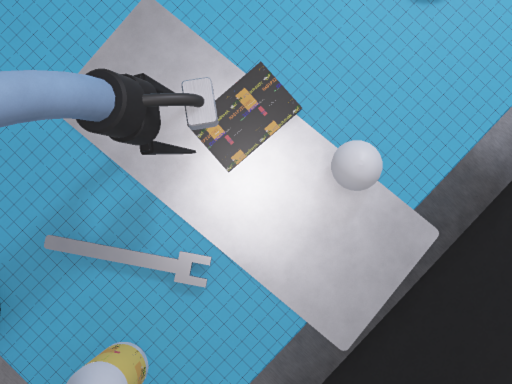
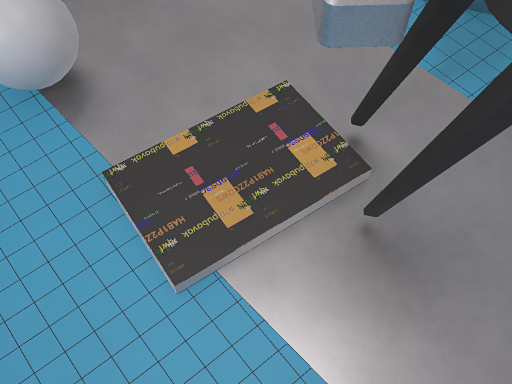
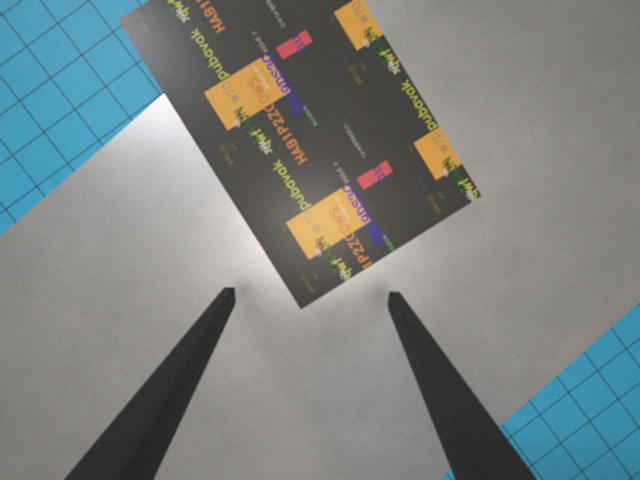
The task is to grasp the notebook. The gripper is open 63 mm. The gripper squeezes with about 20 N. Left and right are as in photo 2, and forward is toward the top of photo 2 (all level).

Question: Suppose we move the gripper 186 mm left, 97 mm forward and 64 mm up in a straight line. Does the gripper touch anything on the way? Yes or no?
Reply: No
